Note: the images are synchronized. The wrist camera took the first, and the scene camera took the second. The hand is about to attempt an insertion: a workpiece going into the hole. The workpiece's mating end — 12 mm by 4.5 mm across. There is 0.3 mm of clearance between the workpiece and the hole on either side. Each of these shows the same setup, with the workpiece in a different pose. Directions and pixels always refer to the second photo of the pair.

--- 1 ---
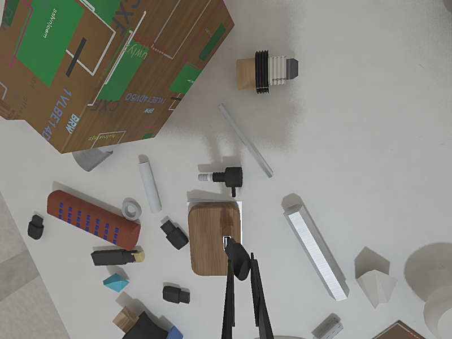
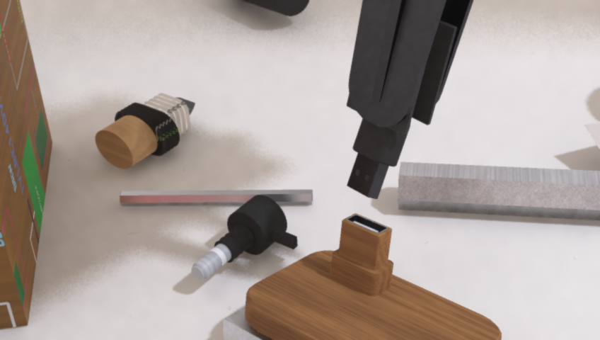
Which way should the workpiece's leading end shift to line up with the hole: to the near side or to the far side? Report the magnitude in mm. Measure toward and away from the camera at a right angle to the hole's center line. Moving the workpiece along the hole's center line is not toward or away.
Near side, 3.9 mm
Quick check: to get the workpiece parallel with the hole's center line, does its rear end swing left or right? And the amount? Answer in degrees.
Left, 12 degrees
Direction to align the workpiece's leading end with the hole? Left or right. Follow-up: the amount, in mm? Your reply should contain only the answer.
Right, 2.9 mm
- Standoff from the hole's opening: 9.1 mm

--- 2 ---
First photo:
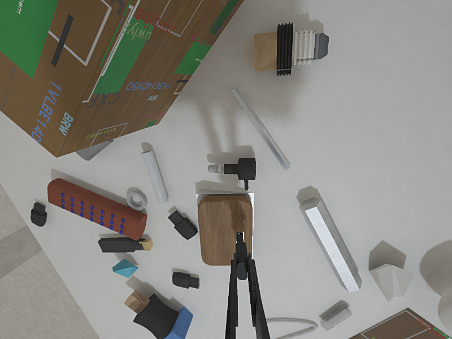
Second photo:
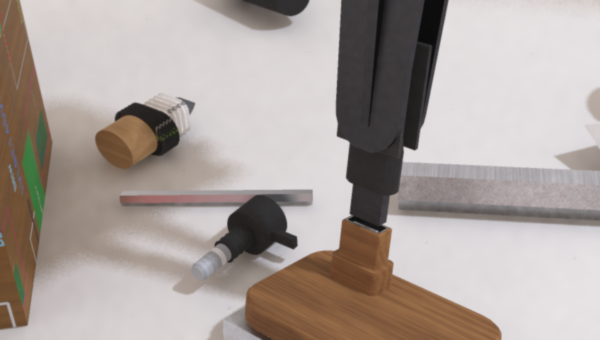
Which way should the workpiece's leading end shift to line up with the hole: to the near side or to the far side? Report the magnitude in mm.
0.0 mm
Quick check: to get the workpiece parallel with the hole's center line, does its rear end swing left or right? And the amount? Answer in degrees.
0 degrees
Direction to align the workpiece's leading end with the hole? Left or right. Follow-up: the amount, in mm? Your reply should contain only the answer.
0.0 mm
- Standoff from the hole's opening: 1.9 mm

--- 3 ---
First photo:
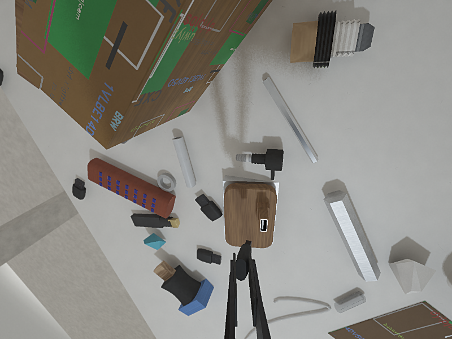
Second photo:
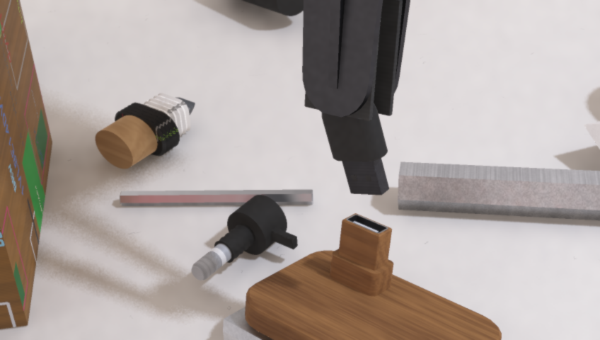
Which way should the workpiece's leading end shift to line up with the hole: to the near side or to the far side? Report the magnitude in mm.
Far side, 14.8 mm
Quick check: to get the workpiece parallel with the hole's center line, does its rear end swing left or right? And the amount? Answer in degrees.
Right, 20 degrees
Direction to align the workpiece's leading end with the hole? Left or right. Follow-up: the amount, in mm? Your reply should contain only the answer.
Right, 0.3 mm
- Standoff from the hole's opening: 18.5 mm

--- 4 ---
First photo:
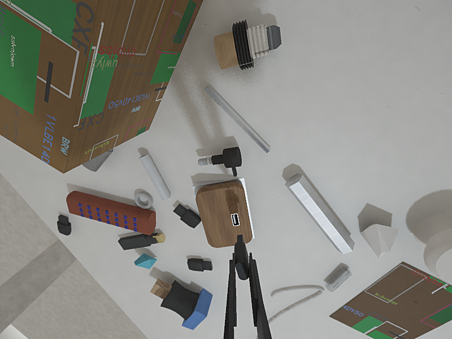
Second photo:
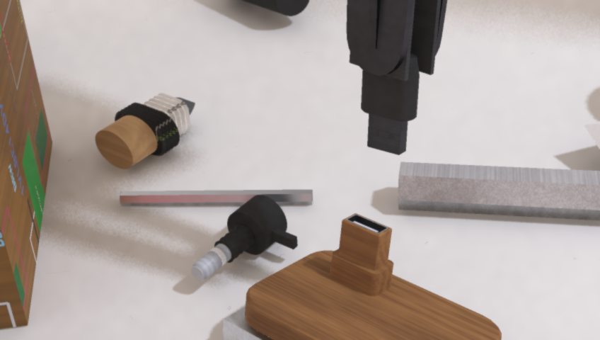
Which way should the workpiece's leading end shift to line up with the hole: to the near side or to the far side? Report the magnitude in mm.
Near side, 2.2 mm
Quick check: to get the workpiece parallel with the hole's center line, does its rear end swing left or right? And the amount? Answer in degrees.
Right, 4 degrees
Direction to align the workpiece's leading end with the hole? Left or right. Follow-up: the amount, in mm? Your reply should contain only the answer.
Left, 3.2 mm
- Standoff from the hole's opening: 26.1 mm

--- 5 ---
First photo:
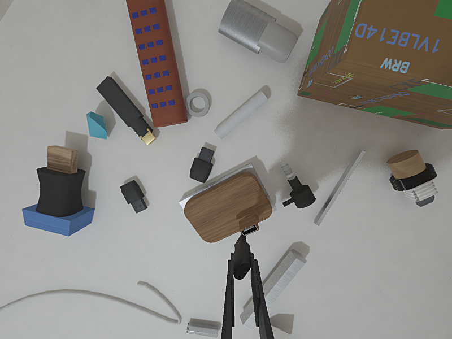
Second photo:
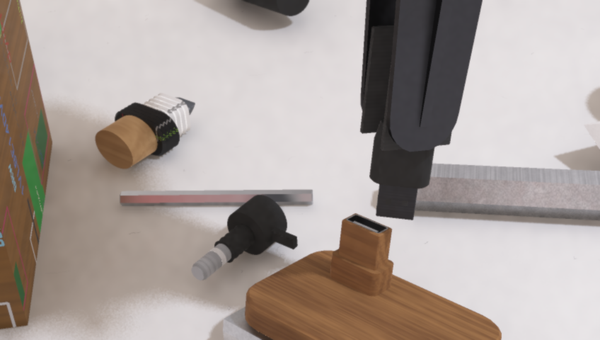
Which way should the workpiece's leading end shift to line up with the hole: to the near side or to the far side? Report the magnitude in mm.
Far side, 4.3 mm
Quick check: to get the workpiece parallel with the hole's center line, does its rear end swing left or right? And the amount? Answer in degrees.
0 degrees
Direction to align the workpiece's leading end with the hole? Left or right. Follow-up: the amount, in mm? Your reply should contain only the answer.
Left, 8.4 mm
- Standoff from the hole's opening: 6.4 mm
